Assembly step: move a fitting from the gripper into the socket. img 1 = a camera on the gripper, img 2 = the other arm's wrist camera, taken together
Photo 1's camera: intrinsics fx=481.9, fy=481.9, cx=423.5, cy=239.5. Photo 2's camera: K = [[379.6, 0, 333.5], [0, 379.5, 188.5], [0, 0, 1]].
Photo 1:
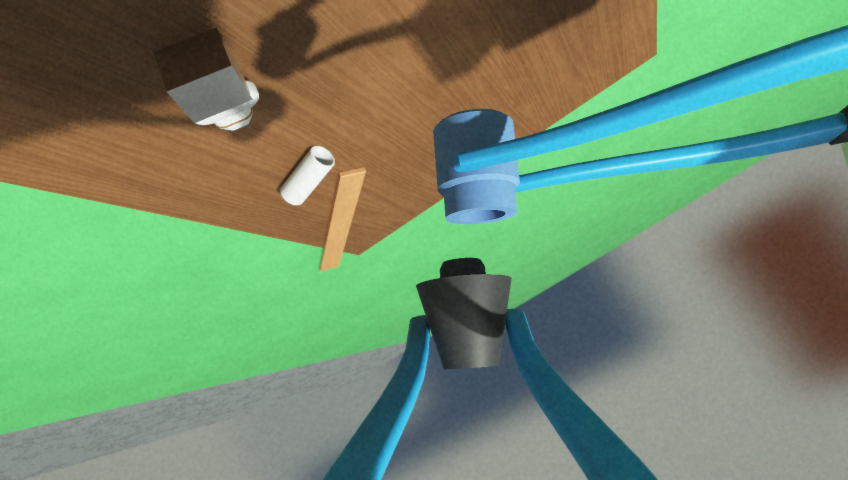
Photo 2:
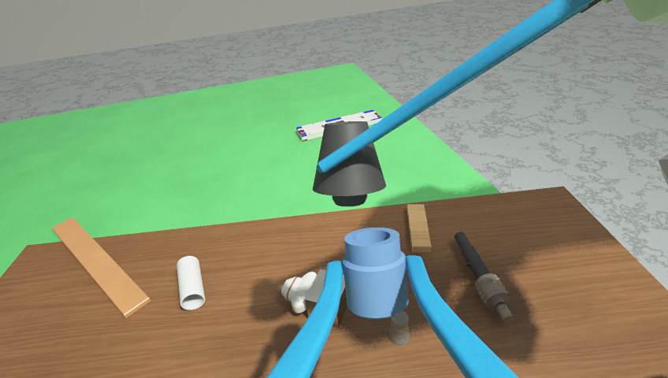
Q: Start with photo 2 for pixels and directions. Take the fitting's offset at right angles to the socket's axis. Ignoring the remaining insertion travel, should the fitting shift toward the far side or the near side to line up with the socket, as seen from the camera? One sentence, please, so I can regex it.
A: It should shift toward the near side.

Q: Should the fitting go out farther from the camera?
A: No

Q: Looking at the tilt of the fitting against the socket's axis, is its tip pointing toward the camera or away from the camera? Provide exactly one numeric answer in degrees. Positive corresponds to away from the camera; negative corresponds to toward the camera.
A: 1

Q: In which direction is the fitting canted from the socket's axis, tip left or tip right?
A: Left

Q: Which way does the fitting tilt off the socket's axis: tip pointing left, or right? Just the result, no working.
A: Left
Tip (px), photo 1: (461, 261)
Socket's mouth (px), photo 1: (481, 216)
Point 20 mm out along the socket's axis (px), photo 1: (488, 290)
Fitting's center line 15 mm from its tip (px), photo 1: (466, 315)
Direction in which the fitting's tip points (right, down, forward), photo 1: [-0.07, -0.97, 0.24]
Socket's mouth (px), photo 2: (371, 236)
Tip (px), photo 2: (349, 202)
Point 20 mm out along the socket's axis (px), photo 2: (366, 180)
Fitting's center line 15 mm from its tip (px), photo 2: (347, 162)
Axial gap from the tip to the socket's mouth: 10.7 mm
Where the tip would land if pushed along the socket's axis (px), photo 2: (352, 230)
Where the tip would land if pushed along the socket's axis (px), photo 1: (458, 224)

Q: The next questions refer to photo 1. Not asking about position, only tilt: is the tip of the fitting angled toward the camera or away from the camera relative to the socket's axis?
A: Away

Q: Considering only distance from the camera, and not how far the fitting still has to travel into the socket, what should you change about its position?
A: Move it closer to the camera

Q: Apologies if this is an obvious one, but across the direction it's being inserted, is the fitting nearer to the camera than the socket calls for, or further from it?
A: further
